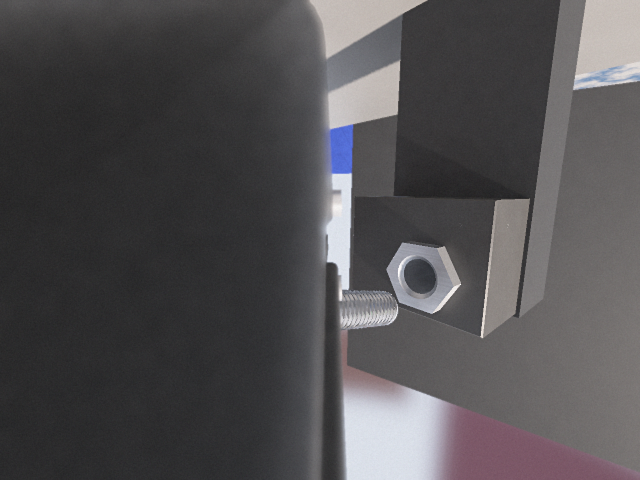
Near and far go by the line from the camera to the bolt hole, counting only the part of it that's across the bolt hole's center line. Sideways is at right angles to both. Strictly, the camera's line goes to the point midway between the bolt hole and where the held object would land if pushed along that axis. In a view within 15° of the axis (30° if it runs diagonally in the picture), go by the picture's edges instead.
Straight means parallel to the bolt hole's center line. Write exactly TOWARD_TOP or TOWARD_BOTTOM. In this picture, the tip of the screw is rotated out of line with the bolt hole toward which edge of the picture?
TOWARD_BOTTOM

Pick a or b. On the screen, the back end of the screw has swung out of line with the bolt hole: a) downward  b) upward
b

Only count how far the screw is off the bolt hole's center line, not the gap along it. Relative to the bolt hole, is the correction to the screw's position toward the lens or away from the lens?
Toward the lens

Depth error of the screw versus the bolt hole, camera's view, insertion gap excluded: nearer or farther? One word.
farther

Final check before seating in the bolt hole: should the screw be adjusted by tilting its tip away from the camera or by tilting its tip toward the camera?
It should be adjusted by tilting its tip 10° toward the camera.

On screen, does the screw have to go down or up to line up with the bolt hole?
Up

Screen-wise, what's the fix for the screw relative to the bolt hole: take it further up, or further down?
Take it further up on the screen.
